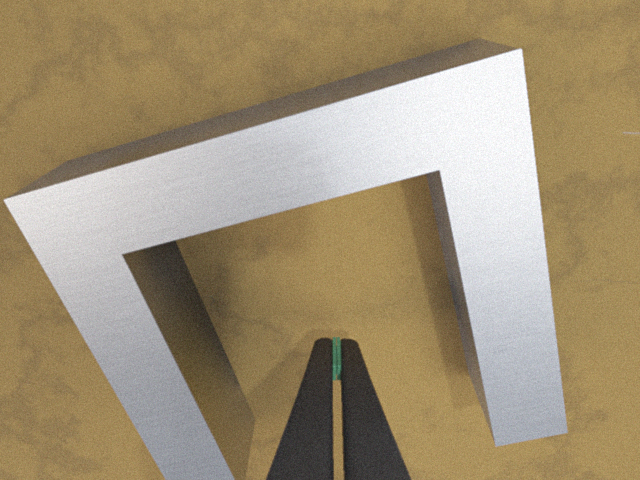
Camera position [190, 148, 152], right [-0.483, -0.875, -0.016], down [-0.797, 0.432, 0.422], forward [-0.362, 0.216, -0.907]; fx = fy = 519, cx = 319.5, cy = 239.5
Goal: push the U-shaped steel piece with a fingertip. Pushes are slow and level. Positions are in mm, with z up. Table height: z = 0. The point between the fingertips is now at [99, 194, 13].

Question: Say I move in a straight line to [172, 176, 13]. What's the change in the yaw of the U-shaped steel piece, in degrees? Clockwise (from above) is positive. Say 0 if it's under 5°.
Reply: 0
